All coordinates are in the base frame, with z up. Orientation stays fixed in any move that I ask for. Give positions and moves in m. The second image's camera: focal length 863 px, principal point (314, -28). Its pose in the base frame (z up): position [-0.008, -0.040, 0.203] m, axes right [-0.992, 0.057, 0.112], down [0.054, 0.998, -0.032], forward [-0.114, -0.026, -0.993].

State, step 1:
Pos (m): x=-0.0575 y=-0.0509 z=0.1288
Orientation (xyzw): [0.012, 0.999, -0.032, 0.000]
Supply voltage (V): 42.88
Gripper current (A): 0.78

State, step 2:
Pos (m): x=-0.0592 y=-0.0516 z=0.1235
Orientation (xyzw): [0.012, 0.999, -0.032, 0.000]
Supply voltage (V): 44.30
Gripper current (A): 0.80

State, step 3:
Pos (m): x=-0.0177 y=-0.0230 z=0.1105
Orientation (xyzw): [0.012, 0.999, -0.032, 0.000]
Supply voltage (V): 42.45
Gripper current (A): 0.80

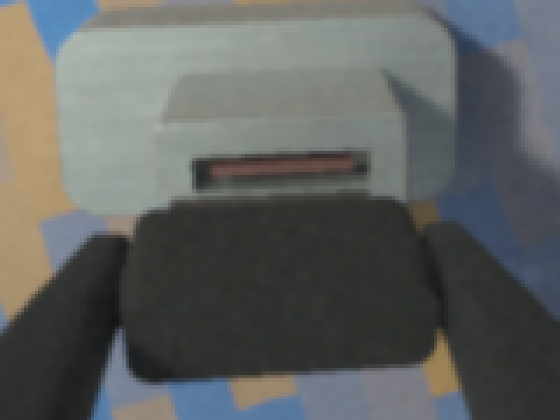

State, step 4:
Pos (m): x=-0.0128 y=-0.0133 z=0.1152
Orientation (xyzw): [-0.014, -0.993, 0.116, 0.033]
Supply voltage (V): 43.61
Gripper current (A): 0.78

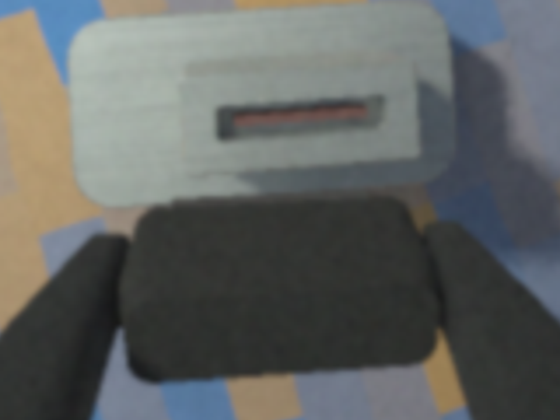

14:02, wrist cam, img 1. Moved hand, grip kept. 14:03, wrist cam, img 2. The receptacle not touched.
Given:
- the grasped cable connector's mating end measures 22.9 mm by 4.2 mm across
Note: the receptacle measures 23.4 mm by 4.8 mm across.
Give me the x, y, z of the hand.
x=-0.0128 y=-0.0133 z=0.1152
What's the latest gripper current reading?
0.78 A
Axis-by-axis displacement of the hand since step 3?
x=0.0049 y=0.0097 z=0.0047
